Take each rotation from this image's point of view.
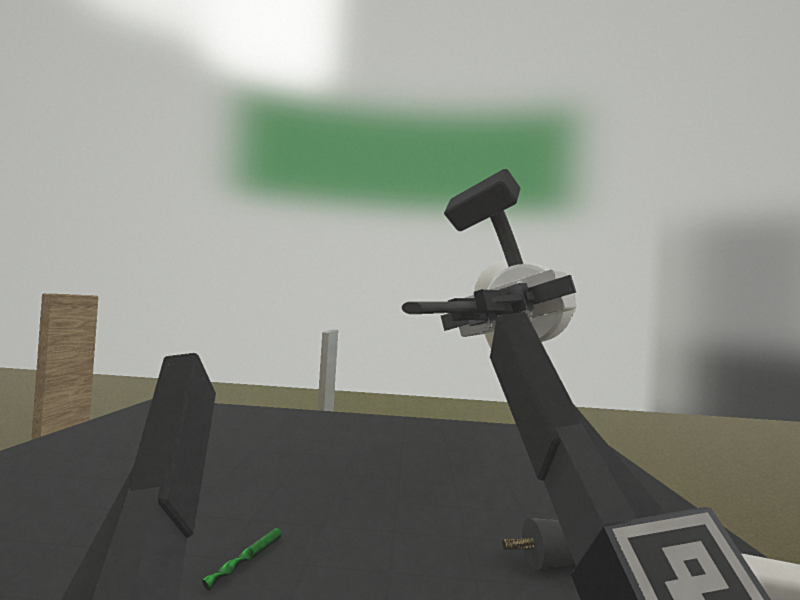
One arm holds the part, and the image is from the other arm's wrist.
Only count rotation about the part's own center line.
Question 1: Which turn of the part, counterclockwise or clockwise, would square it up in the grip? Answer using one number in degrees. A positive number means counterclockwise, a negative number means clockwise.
19
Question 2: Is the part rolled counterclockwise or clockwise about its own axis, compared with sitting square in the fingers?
Clockwise
